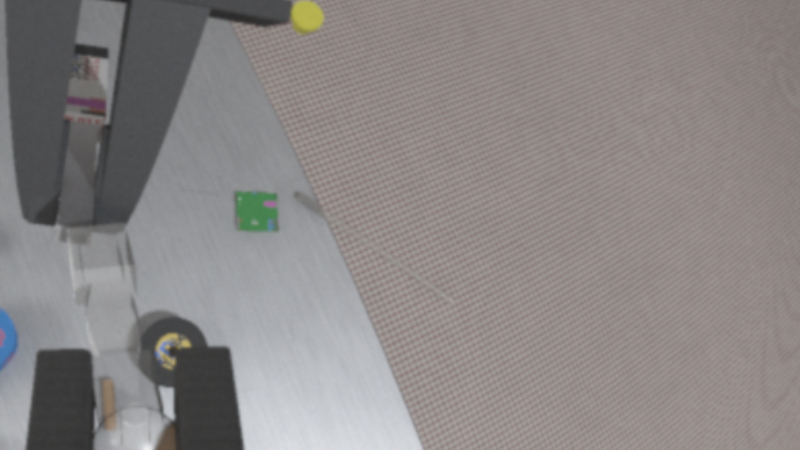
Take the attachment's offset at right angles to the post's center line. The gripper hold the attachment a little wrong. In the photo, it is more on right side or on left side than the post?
Right side

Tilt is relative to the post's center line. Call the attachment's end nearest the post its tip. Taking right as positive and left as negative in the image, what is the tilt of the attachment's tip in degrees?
-8°

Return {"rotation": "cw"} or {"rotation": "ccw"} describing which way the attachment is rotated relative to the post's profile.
{"rotation": "ccw"}

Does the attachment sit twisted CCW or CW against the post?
It sits twisted 11° CCW.

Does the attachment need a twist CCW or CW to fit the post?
It needs an 11° twist CW.
